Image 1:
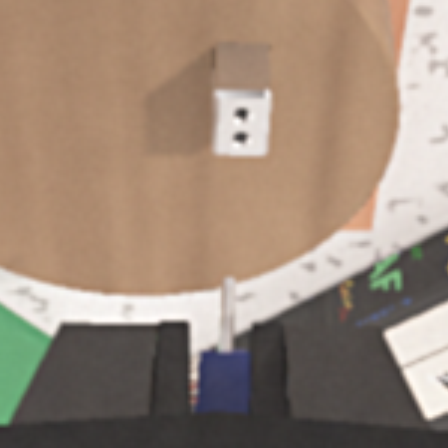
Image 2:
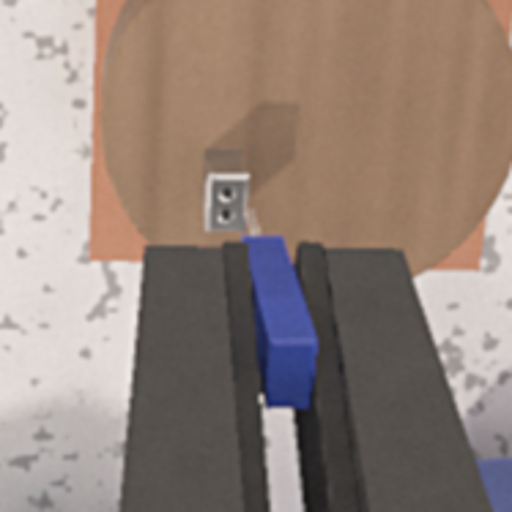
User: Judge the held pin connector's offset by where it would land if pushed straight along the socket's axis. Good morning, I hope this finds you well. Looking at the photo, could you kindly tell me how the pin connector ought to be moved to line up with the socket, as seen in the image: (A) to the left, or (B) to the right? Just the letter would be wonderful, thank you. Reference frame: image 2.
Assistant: A
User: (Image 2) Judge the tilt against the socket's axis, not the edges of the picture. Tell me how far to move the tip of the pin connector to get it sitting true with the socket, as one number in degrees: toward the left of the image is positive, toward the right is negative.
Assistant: -3°
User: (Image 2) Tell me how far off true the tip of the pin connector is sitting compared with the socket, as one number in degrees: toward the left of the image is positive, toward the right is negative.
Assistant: 3°
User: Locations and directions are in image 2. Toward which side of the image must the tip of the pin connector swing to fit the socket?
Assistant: Right
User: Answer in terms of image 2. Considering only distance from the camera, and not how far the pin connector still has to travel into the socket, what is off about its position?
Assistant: It is too close to the camera
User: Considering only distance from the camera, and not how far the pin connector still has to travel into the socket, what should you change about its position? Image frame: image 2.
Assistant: Move it farther from the camera
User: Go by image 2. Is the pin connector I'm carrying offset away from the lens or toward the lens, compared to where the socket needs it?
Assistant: It's offset toward the lens.
